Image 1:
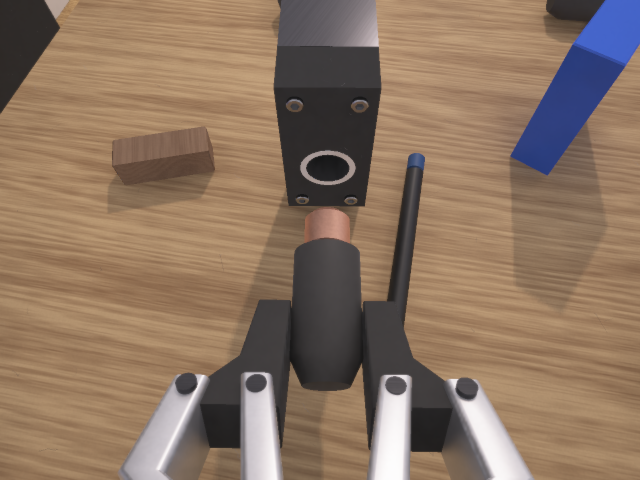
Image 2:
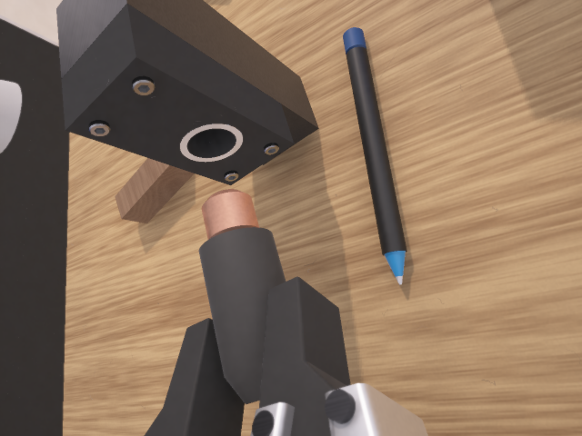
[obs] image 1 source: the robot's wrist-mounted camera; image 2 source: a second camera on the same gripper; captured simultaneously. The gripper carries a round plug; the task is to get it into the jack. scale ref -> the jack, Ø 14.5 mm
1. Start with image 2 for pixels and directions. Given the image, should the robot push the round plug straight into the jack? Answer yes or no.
Yes. It's lined up and straight, so slide it straight in.
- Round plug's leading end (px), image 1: (327, 215)
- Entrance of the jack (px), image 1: (327, 168)
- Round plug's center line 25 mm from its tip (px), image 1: (326, 288)
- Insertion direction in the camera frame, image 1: [0.02, -0.88, 0.48]
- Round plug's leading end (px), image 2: (225, 198)
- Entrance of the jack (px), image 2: (212, 143)
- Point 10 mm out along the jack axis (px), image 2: (218, 172)
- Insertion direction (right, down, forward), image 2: [-0.27, -0.89, 0.38]
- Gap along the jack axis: 18.3 mm
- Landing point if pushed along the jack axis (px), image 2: (212, 144)
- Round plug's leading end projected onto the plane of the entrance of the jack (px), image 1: (327, 169)
